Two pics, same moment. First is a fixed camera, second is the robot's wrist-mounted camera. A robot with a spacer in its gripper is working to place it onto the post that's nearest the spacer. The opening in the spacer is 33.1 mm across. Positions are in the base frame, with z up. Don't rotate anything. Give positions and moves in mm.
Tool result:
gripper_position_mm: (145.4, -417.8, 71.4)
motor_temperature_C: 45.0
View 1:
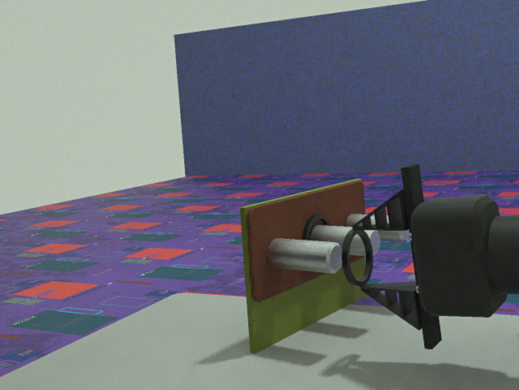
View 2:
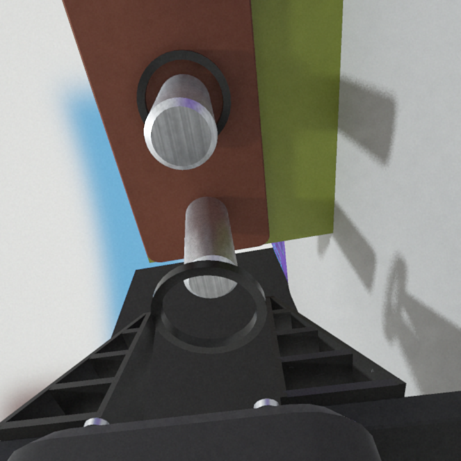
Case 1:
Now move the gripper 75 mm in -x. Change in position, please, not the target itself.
(-75.0, 0.0, 0.0)
